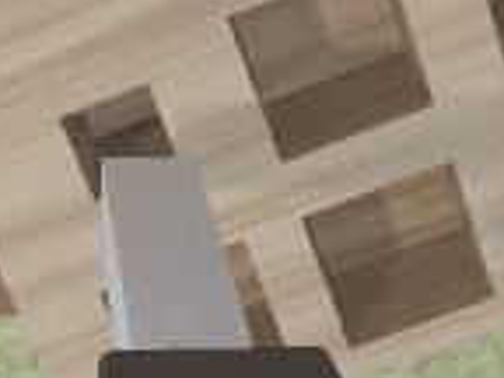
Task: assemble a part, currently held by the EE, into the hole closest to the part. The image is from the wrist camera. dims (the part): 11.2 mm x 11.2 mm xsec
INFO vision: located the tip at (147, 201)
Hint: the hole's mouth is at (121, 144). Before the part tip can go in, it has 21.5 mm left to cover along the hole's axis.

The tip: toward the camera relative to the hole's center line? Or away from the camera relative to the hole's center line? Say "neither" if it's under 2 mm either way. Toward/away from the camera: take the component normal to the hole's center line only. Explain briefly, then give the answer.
Tip at (147, 201), hole at (121, 144)
Gap along the axis ≈ 21.5 mm
Pushed straight in, it lands at (143, 144)
Its miss has a component of 2.0 px away from the camera
Scale that way ≈ 7.27 px/mm
Offset = 2.0 / 7.27 = 0.3 mm
So: neither

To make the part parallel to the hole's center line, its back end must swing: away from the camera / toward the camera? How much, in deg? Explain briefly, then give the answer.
If it were straight, the part would be seen about 20° from end-on
It's seen about 19° from end-on
Its back end leans 20 - 19 = 1° toward the camera, so its tip points away from the camera
So: 1 degree away

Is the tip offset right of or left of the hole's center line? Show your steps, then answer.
Tip at (147, 201), hole at (121, 144)
Gap along the axis ≈ 21.5 mm
Pushed straight in, it lands at (143, 144)
Its miss has a component of 22.0 px right
Scale that way ≈ 7.55 px/mm
Offset = 22.0 / 7.55 = 2.9 mm
So: Right

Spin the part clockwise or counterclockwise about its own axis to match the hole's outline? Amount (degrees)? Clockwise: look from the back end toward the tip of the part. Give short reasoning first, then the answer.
Across its tip, its midline runs from (101, 202) to (192, 200)
Matched to the hole, that would run from (104, 218) to (189, 184)
So it's rolled about 22° clockwise
So: 22 degrees counterclockwise
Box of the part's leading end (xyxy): [101, 156, 193, 246]
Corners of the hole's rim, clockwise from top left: (59, 119), (148, 84), (181, 168), (95, 202)
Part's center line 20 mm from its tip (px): (159, 257)
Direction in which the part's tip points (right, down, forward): [-0.02, -0.46, 0.89]
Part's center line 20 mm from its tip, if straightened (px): (151, 263)
